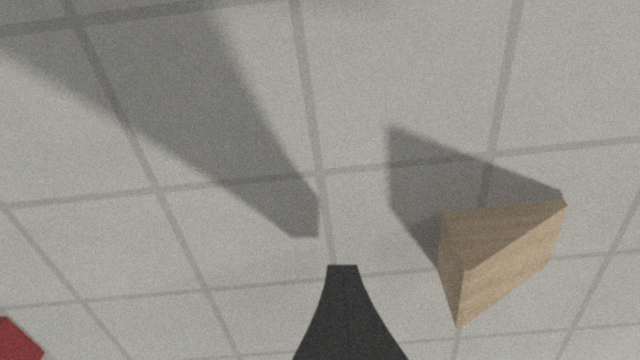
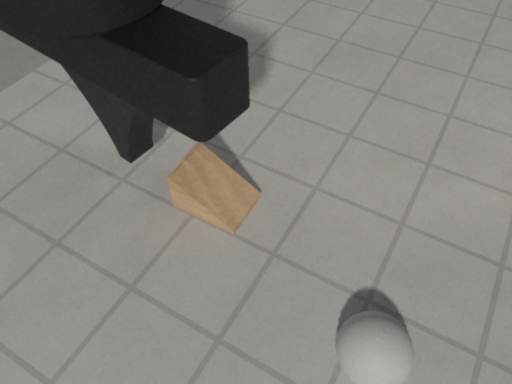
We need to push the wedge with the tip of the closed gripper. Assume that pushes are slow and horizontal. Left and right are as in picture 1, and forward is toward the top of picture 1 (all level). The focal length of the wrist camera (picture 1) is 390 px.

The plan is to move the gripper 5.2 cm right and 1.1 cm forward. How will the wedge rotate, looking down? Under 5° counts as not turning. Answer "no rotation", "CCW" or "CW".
CW
